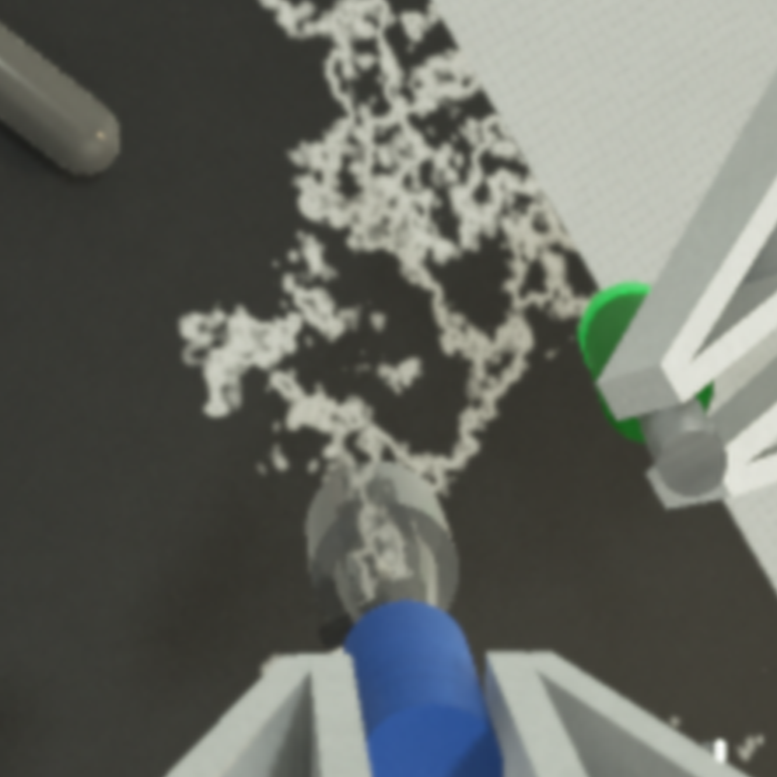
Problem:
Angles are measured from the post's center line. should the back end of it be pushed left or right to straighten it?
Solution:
left

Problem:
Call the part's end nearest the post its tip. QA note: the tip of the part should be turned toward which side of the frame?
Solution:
Right

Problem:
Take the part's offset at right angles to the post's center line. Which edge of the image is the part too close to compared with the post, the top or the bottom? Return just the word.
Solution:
bottom

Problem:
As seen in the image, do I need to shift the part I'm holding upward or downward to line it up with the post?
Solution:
upward

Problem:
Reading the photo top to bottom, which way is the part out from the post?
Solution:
Toward the bottom

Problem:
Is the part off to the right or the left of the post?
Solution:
It's off to the left.

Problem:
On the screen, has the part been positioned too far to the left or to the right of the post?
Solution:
It has been positioned too far to the left.

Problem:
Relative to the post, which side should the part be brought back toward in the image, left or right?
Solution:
Right
